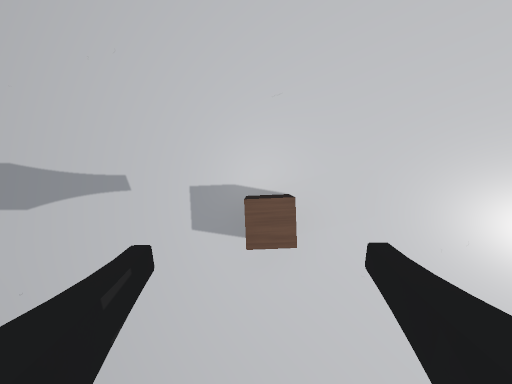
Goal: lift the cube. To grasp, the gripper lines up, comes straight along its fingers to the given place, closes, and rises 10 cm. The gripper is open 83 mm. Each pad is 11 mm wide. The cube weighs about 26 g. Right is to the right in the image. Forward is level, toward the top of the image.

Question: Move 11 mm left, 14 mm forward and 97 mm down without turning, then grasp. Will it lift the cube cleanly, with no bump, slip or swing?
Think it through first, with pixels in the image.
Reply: Open fingertips: (189, 199) and (299, 198)
Their height above the table: 16 mm
Way in: clear.
The fingers overlap it by 21 mm from their tips.
Width at the pads: 36 mm
Once gripped, the pads press on it head-on.
Weight: about 26 g
Center of mass: (269, 219)
The pads can hold that.
Answer: Yes
